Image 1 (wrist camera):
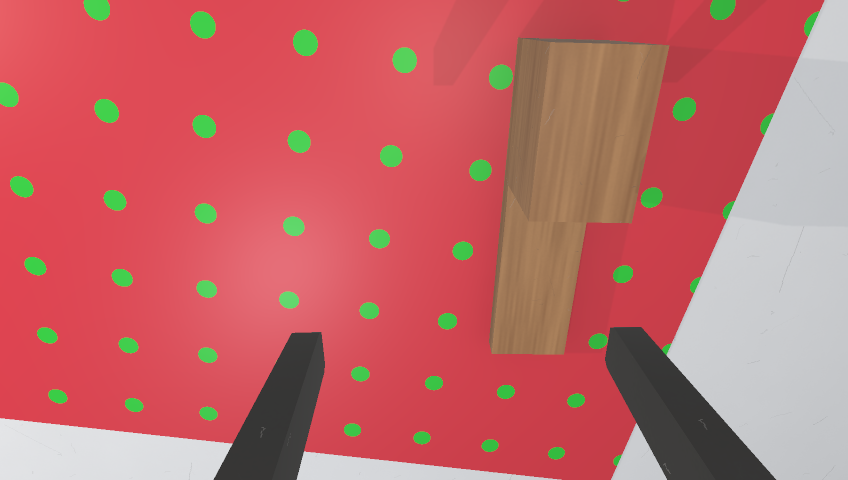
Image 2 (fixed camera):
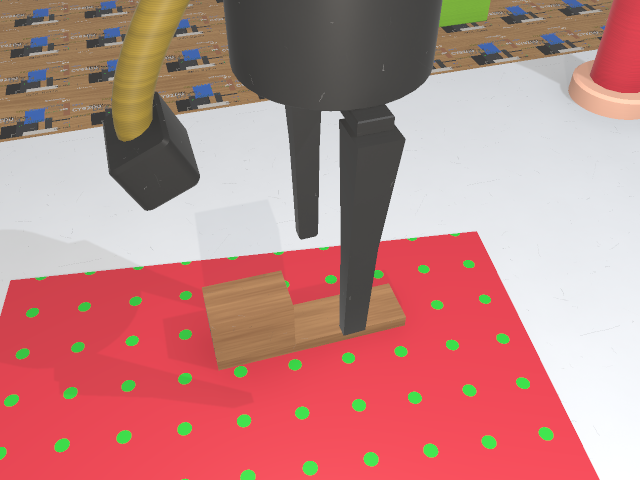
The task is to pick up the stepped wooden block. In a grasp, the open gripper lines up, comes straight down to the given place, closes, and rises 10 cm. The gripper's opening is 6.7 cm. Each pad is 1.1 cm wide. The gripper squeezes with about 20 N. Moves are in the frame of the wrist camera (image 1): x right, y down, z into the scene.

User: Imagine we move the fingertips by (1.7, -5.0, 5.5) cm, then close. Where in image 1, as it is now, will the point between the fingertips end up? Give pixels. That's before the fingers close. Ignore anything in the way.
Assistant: (501, 166)

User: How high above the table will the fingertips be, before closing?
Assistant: 2.1 cm

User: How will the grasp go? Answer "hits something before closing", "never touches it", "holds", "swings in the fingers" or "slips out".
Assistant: hits something before closing
